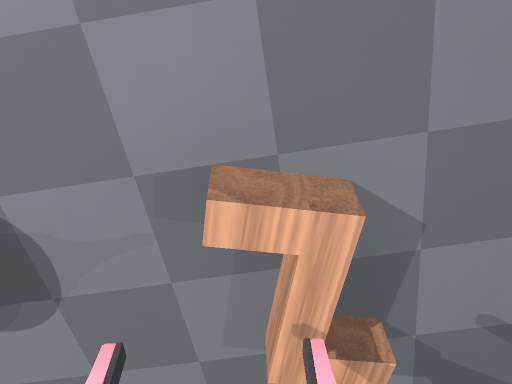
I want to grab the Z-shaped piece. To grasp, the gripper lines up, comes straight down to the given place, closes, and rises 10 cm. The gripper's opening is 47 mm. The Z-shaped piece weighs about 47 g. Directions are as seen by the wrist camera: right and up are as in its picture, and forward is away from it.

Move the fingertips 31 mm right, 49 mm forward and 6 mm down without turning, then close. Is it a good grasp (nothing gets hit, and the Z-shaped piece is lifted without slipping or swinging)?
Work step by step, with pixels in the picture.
Open fingertips: [246, 315] and [368, 312]
Their height above the table: 28 mm
Way in: clear.
Between the pads: nothing. They close 2 mm short of it.
Answer: No
